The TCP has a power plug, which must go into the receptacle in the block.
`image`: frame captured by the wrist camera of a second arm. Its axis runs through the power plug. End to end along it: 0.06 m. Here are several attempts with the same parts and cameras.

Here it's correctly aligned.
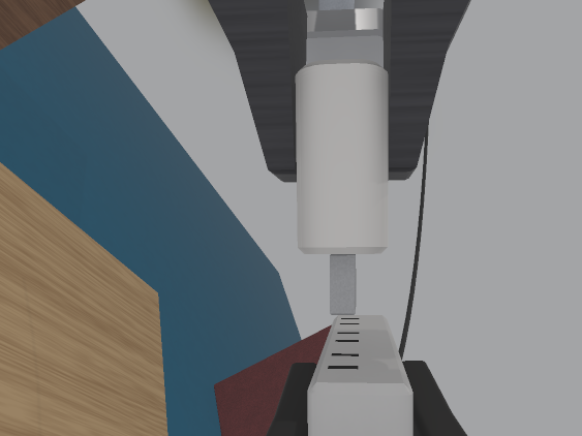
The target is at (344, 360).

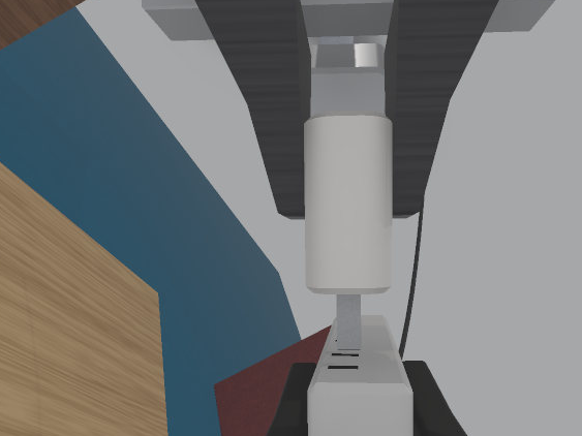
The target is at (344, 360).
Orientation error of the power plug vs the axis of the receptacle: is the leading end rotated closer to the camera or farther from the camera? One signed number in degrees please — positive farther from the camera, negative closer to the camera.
0
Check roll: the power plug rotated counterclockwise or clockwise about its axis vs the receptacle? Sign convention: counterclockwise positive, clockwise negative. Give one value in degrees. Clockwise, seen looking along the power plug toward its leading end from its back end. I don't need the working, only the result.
2
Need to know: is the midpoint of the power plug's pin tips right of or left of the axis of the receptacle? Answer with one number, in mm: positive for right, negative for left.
1.4
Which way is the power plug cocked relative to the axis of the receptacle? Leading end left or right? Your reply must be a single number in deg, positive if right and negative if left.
0
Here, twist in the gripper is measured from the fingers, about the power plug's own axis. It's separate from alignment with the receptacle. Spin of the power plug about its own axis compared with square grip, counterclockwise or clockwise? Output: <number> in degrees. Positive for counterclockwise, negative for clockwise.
0
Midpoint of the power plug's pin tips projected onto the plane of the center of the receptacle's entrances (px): (349, 356)
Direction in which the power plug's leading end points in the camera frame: [0.01, 1.00, 0.07]

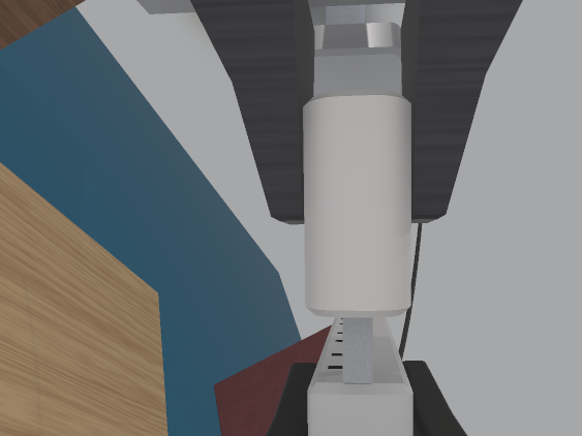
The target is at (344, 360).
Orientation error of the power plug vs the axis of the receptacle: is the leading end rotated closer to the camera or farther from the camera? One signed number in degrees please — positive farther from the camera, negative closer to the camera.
0
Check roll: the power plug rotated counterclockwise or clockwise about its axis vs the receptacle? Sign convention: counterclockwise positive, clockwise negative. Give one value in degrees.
0
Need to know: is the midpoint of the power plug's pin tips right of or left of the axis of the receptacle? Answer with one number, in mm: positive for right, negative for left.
3.5
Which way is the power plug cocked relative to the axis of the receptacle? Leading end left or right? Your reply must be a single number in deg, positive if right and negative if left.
0
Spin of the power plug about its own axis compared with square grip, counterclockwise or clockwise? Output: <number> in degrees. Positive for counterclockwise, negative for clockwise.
0
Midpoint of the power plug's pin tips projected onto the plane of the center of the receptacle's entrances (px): (358, 378)
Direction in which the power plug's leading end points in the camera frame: [0.01, 1.00, 0.07]

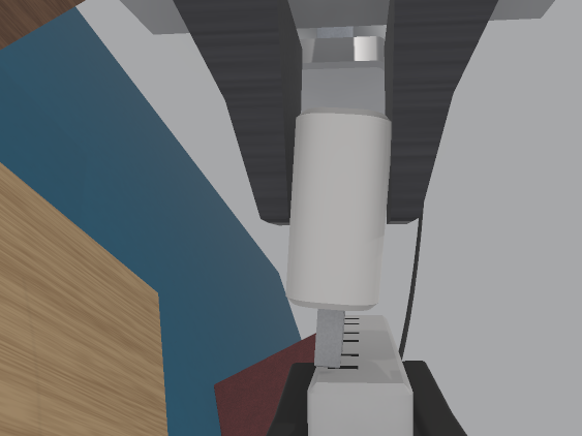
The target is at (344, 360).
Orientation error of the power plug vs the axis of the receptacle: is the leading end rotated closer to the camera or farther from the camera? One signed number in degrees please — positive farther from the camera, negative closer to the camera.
2
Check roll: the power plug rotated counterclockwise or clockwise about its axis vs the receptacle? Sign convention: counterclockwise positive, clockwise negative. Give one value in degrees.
0
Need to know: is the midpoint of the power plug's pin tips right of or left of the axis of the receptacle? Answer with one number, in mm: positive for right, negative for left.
-3.9
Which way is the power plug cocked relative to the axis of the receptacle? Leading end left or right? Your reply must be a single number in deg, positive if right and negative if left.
-4
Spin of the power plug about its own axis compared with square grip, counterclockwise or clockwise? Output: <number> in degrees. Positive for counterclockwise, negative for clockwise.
0
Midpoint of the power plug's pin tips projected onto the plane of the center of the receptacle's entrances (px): (329, 364)
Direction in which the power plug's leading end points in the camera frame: [-0.07, 0.99, 0.11]

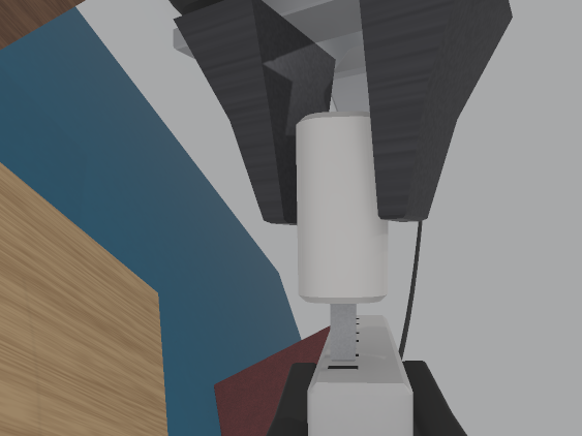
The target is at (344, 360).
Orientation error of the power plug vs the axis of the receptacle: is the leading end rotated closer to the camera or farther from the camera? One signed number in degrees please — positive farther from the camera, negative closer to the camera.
0
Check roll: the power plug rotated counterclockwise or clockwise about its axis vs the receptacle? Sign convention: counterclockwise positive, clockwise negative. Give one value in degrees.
0
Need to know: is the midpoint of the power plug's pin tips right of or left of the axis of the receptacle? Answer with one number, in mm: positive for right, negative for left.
0.0
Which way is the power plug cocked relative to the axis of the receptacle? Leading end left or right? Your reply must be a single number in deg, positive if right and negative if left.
0
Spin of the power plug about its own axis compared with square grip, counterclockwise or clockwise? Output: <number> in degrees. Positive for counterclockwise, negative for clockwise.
25
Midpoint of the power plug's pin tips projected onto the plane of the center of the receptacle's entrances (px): (344, 360)
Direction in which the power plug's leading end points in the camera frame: [0.01, 1.00, 0.07]

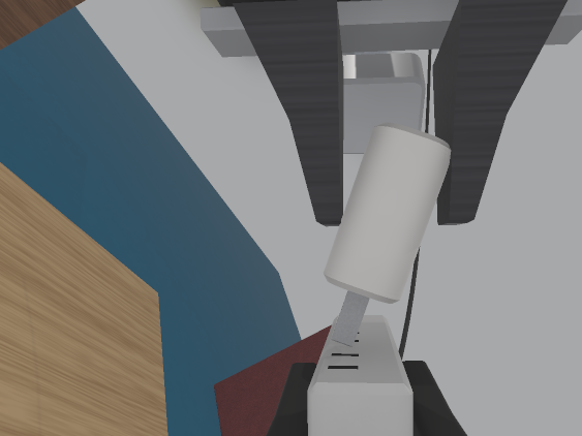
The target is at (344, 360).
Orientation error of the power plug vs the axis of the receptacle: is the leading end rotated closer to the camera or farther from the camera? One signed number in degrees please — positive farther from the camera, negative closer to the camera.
1
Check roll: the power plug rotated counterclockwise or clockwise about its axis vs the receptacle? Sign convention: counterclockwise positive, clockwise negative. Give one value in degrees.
0
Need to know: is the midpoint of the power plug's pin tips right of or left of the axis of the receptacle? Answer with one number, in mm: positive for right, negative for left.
-0.4
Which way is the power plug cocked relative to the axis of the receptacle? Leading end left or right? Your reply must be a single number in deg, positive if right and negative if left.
-19
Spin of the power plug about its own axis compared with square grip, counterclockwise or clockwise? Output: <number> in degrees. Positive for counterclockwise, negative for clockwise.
0
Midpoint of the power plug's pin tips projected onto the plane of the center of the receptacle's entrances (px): (342, 350)
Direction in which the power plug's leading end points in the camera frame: [-0.32, 0.94, 0.09]

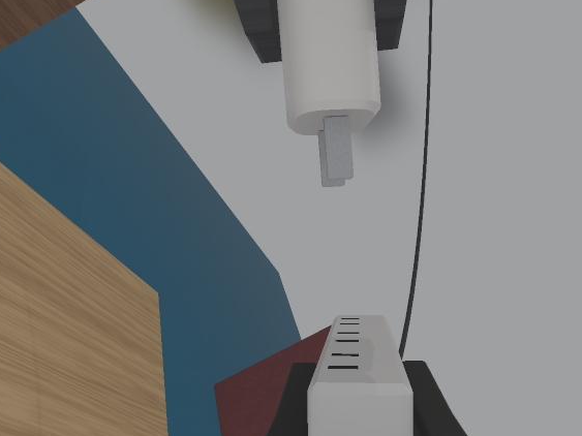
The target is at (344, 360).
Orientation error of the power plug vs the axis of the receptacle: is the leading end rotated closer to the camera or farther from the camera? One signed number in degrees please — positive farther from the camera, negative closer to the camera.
1
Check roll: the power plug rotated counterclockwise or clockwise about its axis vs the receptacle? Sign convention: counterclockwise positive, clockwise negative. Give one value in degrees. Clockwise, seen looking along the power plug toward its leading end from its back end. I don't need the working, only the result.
12
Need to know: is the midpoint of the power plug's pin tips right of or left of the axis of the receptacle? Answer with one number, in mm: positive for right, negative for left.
-1.5
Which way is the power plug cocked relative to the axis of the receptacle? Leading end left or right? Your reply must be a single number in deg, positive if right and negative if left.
4
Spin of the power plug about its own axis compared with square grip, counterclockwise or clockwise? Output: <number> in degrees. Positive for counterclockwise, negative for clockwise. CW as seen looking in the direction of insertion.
12
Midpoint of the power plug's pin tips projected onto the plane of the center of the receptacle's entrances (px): (338, 360)
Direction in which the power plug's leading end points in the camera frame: [0.08, 0.99, 0.08]

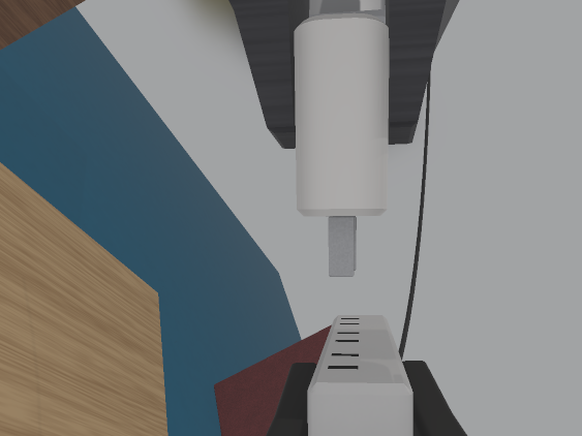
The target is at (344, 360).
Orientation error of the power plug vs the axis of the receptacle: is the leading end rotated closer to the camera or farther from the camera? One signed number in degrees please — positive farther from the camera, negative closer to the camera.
4
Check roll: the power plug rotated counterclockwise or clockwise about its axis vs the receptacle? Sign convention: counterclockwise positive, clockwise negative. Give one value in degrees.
-2
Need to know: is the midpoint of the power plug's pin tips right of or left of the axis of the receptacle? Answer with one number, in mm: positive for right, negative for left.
-0.1
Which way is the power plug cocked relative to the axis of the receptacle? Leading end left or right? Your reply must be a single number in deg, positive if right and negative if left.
0
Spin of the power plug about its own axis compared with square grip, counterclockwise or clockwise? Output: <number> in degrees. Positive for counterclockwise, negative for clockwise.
0
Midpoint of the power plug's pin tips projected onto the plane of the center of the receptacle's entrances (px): (343, 358)
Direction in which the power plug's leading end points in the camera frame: [0.00, 0.99, 0.13]
